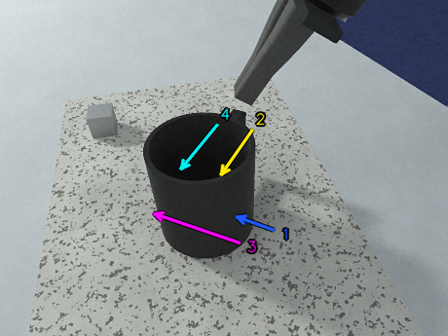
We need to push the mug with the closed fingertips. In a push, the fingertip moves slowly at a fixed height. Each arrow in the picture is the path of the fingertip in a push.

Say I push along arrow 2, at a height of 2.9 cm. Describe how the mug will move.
It slides along with almost no turn.

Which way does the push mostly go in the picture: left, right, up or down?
down

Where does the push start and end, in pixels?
From [252, 130] to [221, 174]
